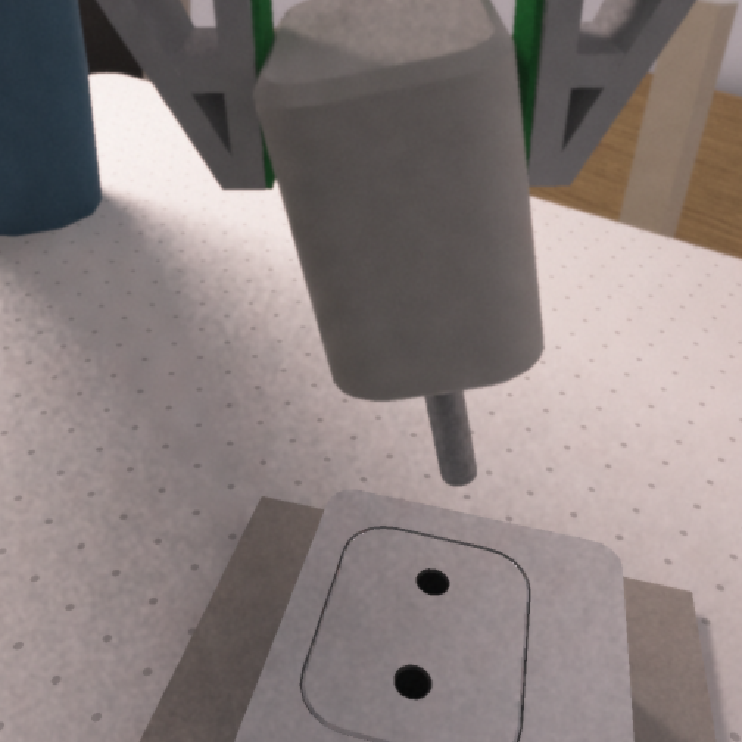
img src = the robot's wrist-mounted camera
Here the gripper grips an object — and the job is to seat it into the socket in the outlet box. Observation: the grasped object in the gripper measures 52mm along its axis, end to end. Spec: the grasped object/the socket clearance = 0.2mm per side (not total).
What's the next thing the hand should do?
Tilt the object's top 14° right and 7° to the far side, pivoting on its tip. Roll it 13° clockwise, as seen from its top. Shift the object 1.0 mm to the far side. Then push it straight in.
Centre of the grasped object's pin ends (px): [452, 422]
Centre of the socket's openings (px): [423, 628]
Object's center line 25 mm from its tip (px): [421, 260]
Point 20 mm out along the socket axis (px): [438, 533]
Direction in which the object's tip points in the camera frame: [0.20, 0.83, 0.52]
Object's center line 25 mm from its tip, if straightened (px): [478, 249]
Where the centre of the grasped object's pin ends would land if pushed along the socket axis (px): [420, 633]
